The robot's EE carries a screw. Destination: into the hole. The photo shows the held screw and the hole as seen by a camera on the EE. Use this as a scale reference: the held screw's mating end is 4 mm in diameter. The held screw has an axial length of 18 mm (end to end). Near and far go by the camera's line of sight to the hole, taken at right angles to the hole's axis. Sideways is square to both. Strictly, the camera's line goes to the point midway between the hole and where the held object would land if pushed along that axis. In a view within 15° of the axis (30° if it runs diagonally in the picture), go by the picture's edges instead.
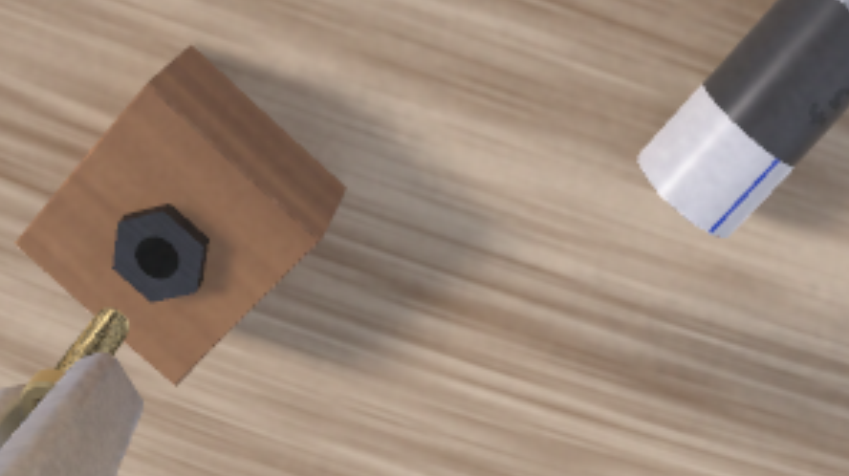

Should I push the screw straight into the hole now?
Yes. It's lined up and straight, so push it straight in.
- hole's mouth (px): (156, 258)
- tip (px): (112, 323)
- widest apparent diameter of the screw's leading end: 39 px
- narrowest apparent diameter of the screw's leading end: 31 px
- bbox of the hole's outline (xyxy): [135, 236, 179, 279]
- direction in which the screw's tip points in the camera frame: [0.02, -0.30, 0.95]
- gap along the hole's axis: 15 mm
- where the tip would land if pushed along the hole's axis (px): (158, 261)
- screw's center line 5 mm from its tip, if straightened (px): (95, 347)
